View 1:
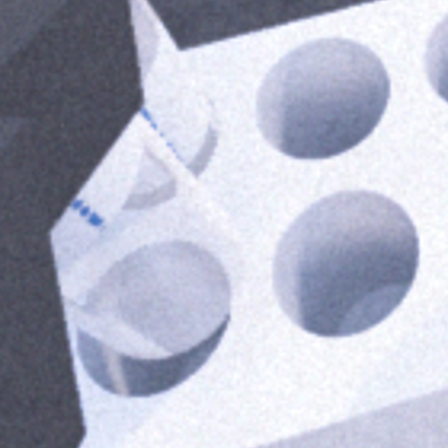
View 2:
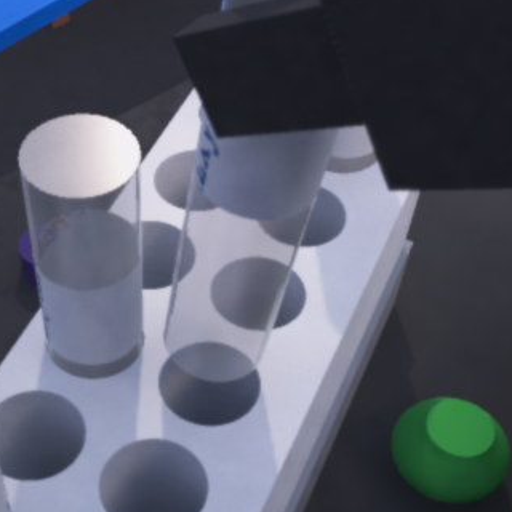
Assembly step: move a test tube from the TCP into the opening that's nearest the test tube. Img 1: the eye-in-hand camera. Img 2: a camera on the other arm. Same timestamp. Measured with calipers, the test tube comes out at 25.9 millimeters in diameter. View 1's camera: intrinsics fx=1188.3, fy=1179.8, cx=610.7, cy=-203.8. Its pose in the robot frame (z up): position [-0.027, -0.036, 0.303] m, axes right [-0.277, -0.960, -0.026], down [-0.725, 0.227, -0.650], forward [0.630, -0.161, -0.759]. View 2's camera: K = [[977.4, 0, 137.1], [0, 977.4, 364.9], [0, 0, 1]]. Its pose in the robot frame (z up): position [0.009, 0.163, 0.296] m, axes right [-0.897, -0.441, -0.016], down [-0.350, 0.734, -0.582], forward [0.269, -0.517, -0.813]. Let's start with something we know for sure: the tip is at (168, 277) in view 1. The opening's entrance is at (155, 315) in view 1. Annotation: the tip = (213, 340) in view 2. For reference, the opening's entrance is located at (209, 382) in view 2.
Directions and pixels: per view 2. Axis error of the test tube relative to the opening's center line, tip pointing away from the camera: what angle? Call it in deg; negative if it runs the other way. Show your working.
Tip at (213, 340)
50 mm back along its center line: (249, 203)
If it were straight, that would be at (225, 198)
The difference has a component of 2.8 px closer to the camera
At about 3.39 px/mm, that's 2.8 / 3.39 = 0.8 mm
Its tail end leans asin(0.8 / 50) = 1° that way, so its tip points farther from the camera
Answer: 1
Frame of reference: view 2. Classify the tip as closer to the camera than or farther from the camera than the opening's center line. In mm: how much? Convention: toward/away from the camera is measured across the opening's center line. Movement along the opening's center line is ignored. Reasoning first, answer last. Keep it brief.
View 2: tip at (213, 340), opening at (209, 382)
View 1: tip at (168, 277), opening at (155, 315)
Let g be the gap along the axis, d the offset away from view 2's camera, and s the offset to the right in view 2
s ≈ 0.3 mm
In view 2 it looks 10.6 mm out along the axis: 0.57 g + 0.82 d = 10.6
In view 1 it looks -5.3 mm across the axis (down is positive): -0.96 d + 0.28 s = -5.3
Solving: g = 10.5 mm, d = 5.6 mm
Answer: Farther, 5.6 mm
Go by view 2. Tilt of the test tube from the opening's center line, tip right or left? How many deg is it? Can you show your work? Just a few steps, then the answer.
Tip at (213, 340)
50 mm back along its center line: (249, 203)
If it were straight, that would be at (225, 198)
The difference has a component of 24.2 px right
At about 4.77 px/mm, that's 24.2 / 4.77 = 5.1 mm
Its tail end leans asin(5.1 / 50) = 6° that way, so its tip points left
Answer: Left, 6 degrees
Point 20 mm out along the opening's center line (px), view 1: (115, 276)
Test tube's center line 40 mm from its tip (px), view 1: (87, 208)
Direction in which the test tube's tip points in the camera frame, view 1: [-0.02, 0.58, 0.82]
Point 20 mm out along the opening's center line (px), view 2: (213, 335)
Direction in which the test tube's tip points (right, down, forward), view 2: [-0.08, 0.56, 0.83]
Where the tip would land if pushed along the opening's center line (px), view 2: (212, 364)
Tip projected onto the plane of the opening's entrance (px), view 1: (186, 297)
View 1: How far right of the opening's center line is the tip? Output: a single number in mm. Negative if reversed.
4.8
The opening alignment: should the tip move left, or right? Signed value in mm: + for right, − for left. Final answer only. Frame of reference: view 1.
-4.8
